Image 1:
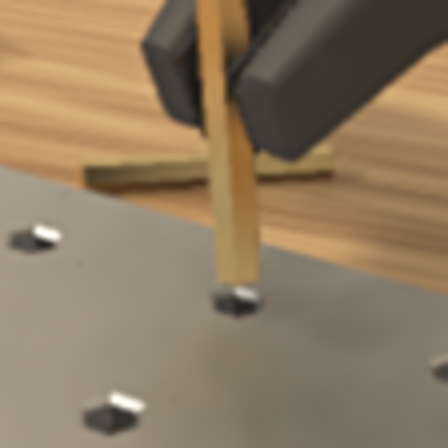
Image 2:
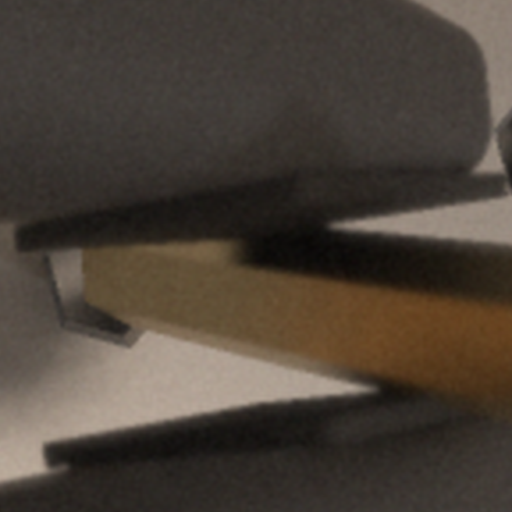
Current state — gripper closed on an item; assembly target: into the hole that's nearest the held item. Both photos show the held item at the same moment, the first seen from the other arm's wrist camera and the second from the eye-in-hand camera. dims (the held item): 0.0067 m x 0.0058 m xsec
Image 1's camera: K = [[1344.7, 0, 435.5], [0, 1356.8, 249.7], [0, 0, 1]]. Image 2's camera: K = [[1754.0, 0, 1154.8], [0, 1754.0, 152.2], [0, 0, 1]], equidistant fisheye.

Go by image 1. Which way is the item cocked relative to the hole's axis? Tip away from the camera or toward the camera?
toward

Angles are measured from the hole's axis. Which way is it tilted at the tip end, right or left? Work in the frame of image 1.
right

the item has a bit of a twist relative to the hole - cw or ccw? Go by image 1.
cw

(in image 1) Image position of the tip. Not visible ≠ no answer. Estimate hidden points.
(239, 278)

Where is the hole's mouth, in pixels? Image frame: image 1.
(236, 302)

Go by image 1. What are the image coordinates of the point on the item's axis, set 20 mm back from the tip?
(230, 141)

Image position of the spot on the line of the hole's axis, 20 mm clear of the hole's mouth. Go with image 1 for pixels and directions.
(245, 172)

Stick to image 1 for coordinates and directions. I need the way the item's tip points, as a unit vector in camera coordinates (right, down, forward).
[0.00, 0.92, 0.39]

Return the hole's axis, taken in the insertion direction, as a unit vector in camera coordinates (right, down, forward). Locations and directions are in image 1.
[-0.13, 0.89, 0.44]

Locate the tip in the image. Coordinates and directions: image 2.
(127, 266)

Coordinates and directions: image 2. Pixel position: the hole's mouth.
(109, 273)

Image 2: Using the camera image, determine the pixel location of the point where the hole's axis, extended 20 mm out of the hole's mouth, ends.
(239, 241)

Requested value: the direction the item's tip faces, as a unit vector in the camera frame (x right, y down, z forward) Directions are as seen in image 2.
[-0.81, -0.01, 0.58]

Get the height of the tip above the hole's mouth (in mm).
4 mm

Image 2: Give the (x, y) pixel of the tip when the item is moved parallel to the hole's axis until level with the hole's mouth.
(106, 271)

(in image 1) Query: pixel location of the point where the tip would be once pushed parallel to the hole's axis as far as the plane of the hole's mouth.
(238, 302)
